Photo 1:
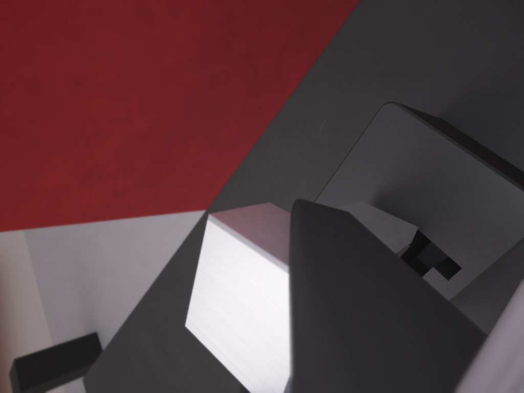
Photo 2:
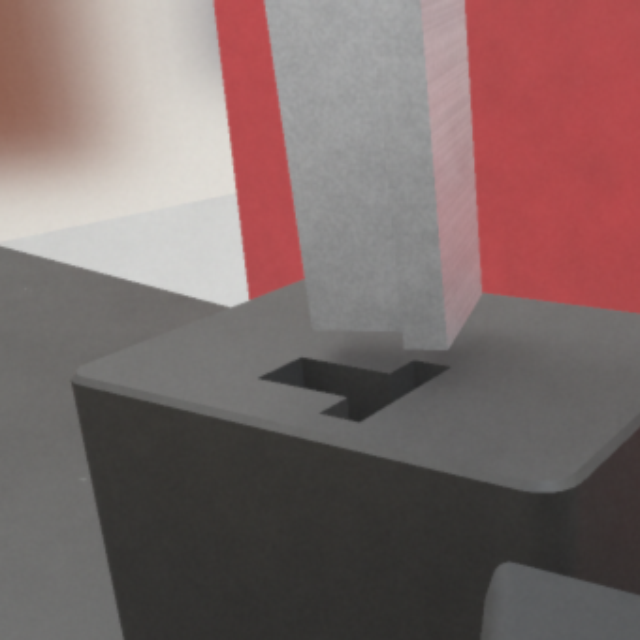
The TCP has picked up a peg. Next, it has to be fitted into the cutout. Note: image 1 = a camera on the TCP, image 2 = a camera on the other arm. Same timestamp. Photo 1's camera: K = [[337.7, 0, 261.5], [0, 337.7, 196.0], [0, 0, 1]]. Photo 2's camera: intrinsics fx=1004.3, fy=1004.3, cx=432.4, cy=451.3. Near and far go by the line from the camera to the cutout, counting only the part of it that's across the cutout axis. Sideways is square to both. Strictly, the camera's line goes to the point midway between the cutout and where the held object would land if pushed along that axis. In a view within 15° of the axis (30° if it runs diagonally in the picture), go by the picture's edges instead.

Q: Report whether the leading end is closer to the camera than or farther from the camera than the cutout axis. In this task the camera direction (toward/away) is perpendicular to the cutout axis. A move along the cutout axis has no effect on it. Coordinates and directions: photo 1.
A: farther
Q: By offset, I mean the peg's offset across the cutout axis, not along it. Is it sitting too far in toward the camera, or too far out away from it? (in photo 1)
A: Too far out away from it
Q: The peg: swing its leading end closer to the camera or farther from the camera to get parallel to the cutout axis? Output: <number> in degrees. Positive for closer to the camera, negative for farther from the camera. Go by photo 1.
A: 1
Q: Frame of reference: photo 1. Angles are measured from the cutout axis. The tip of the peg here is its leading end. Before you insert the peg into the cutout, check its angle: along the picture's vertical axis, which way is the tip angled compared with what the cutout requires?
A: Up
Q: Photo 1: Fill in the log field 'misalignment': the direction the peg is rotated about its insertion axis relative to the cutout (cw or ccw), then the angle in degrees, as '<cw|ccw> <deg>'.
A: ccw 17
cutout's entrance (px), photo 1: [412, 264]
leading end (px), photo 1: [377, 239]
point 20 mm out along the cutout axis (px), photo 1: [393, 275]
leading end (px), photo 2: [393, 319]
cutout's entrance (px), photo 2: [341, 379]
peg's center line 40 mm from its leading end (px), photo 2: [367, 72]
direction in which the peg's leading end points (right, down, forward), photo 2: [0.08, 0.88, 0.47]
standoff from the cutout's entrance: 5.4 mm
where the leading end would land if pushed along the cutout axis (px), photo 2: [395, 349]
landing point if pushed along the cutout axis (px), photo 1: [382, 238]
